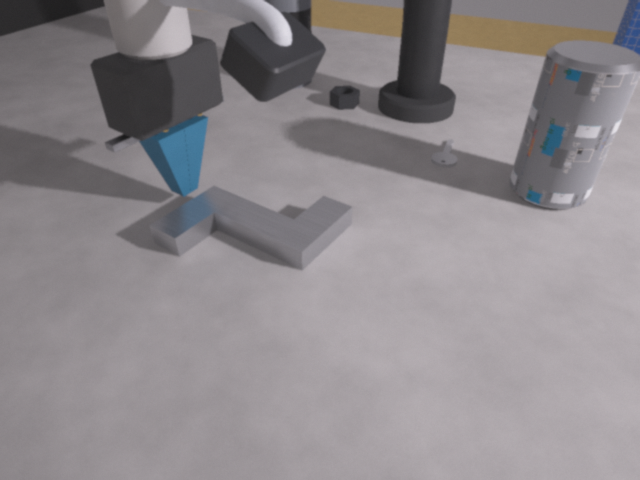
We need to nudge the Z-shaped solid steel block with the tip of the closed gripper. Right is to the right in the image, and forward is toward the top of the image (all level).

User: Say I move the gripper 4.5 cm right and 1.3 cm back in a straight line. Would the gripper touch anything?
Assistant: Yes.
